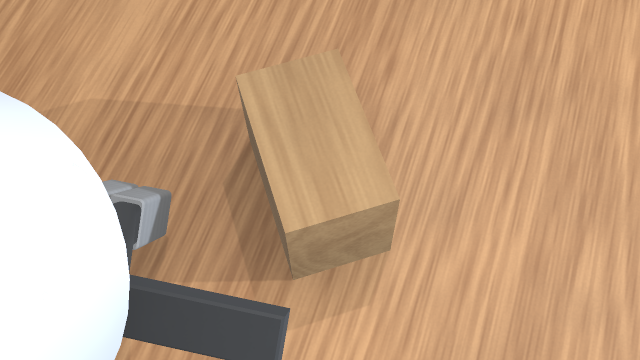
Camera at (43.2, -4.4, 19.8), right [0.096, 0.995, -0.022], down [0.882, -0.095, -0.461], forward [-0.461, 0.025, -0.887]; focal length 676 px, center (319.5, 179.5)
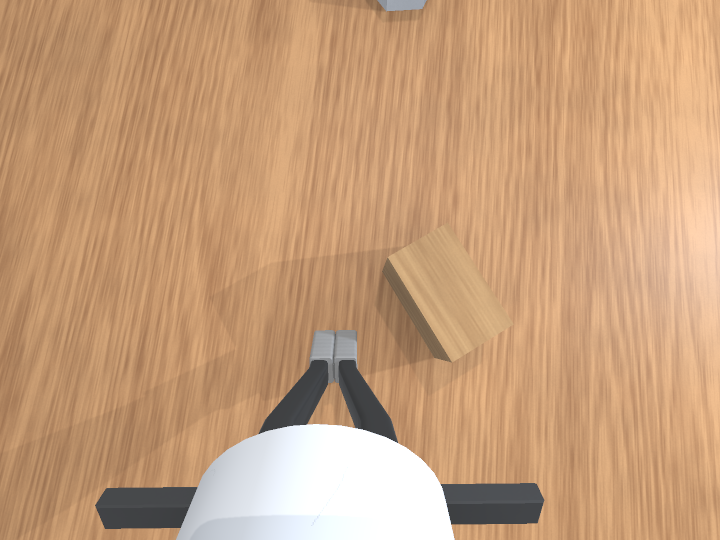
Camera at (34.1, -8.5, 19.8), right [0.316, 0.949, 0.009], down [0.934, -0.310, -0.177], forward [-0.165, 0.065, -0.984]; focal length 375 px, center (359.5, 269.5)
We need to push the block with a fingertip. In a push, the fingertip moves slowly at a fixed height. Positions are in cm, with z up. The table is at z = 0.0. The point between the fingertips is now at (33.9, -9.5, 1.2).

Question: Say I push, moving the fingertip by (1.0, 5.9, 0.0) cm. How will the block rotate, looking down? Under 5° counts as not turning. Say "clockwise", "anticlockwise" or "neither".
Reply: anticlockwise
